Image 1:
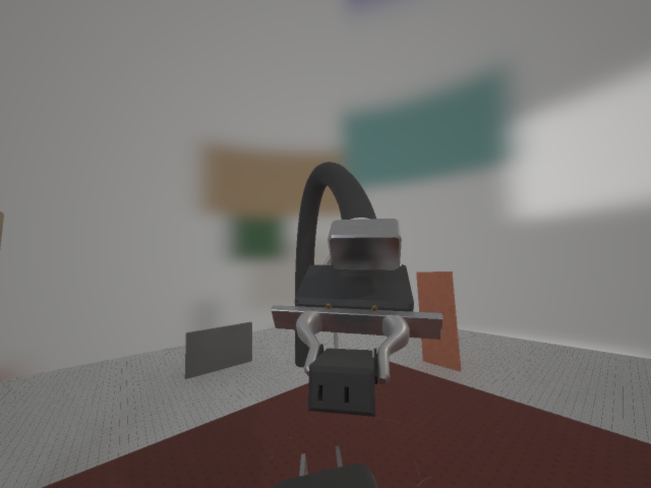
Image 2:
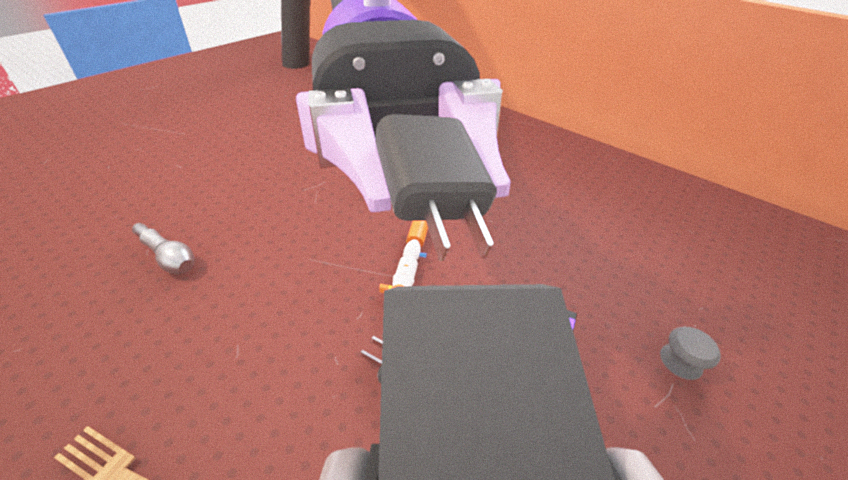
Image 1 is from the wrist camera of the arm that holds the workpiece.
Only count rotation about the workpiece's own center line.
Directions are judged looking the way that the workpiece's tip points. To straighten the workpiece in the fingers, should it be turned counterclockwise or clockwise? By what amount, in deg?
Clockwise, 9.5°

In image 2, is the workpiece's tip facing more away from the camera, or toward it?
Toward
